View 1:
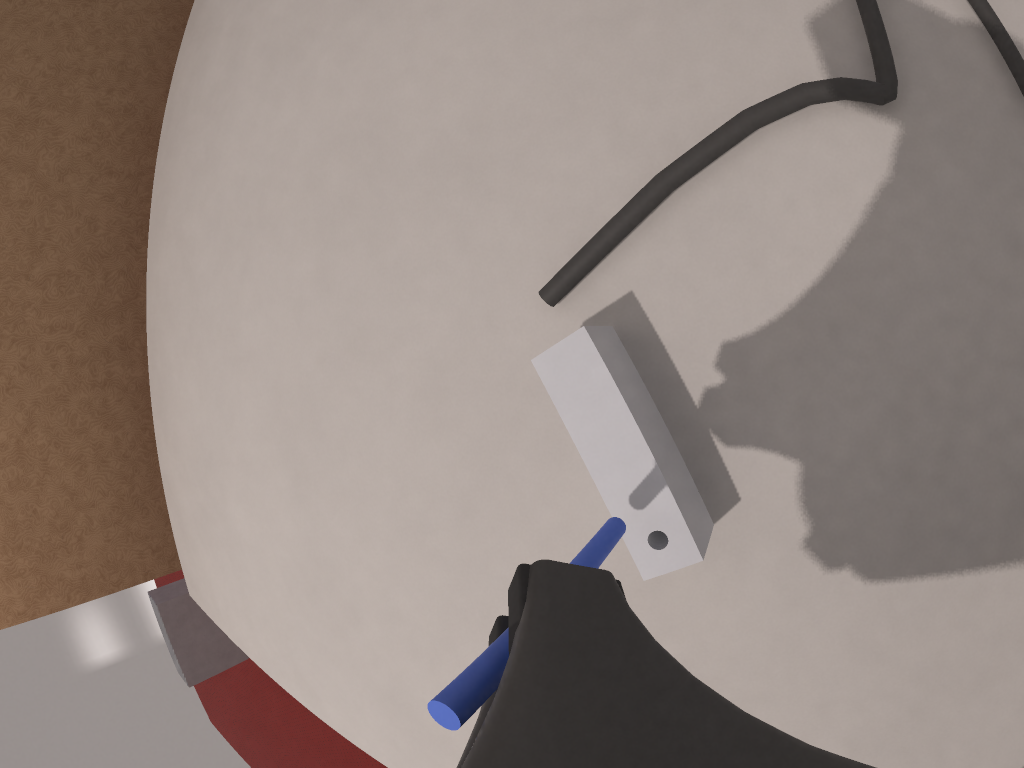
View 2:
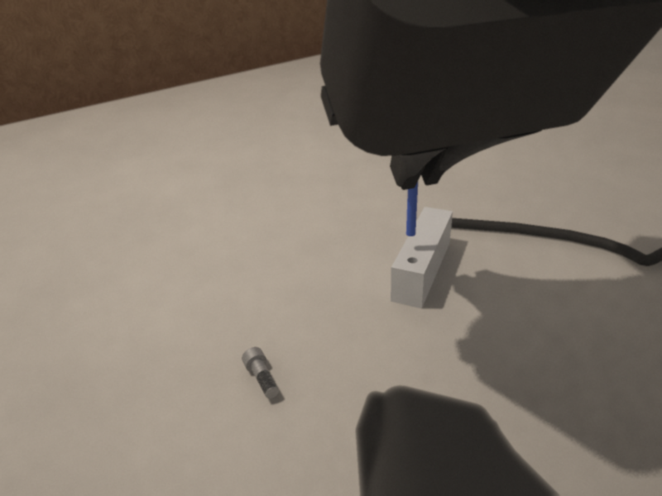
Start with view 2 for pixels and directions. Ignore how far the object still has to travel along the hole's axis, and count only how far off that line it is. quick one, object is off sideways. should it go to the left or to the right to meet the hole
to the right
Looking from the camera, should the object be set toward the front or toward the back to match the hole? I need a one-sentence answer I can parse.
It should be set toward the front.
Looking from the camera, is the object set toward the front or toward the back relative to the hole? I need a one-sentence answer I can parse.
It is set toward the back.
